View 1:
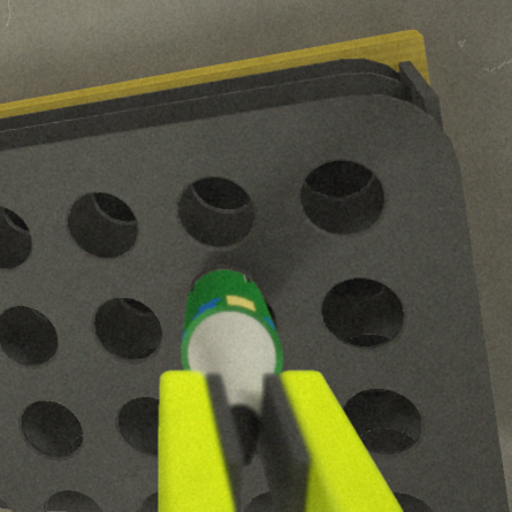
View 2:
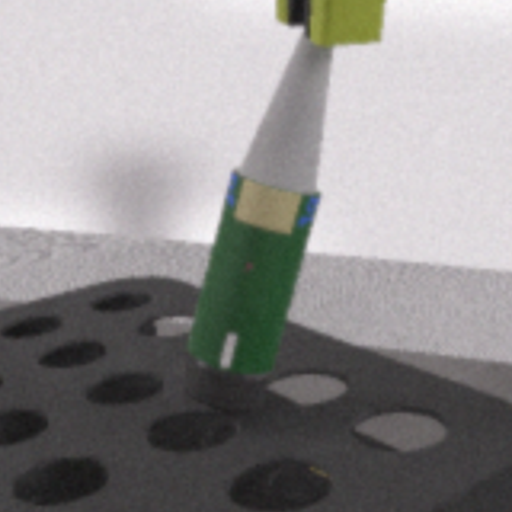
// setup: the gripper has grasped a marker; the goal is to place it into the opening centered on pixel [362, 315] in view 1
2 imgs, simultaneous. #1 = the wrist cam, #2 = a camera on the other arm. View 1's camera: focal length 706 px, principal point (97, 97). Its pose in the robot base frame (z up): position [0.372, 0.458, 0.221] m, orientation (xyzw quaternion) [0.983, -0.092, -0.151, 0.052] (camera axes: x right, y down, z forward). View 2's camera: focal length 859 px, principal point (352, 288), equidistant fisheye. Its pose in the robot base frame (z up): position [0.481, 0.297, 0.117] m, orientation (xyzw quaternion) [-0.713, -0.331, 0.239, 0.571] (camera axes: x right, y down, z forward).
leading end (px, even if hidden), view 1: (224, 301)
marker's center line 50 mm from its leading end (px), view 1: (232, 362)
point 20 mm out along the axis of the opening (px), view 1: (370, 363)
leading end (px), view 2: (220, 393)
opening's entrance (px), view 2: (280, 482)
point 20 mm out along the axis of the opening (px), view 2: (270, 380)
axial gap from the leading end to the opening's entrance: 4.5 mm
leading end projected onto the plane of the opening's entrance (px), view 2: (223, 413)
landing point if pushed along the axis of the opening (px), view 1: (226, 292)

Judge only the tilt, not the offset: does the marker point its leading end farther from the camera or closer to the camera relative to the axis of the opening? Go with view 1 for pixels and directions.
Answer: farther

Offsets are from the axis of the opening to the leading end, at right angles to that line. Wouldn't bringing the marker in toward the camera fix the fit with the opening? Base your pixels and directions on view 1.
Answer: No

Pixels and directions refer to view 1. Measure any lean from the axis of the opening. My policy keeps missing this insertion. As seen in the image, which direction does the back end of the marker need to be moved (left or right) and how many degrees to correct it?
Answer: Left, 7 degrees

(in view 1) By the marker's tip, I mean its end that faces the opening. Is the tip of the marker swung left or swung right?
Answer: It's swung left.

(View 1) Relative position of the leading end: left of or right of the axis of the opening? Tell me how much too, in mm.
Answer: left, 32.4 mm

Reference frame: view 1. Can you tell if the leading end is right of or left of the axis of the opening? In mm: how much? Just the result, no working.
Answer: left, 32.4 mm

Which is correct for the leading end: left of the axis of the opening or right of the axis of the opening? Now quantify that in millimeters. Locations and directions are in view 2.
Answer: left, 9.5 mm

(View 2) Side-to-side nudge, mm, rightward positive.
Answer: 9.5 mm

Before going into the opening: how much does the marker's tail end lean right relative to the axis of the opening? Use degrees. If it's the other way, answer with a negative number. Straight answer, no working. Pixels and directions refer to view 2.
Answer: 19

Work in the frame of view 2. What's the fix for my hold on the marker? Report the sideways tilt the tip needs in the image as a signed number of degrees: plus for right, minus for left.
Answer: 19°
